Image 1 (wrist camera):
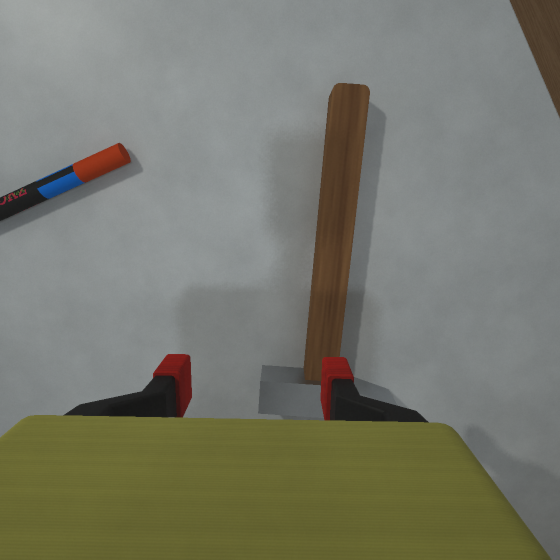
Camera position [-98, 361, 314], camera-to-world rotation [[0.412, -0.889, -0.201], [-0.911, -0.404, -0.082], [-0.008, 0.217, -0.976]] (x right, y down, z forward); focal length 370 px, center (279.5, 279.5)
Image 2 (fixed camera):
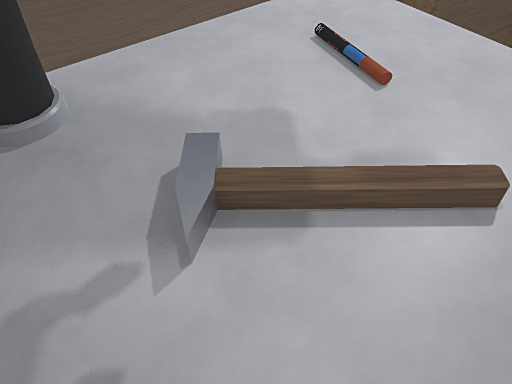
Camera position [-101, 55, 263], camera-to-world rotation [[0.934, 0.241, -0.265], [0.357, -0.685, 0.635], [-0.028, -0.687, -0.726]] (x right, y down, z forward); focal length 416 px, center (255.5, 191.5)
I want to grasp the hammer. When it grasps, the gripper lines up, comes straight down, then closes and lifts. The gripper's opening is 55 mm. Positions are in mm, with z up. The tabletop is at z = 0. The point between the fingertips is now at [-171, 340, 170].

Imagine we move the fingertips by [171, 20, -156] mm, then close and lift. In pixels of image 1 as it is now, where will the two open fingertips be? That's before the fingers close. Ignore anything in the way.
[301, 72] and [376, 74]

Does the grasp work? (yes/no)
no

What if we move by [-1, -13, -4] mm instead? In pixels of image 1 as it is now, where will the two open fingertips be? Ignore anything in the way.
[220, 385] and [345, 388]

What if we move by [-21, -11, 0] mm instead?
[198, 426] and [324, 428]
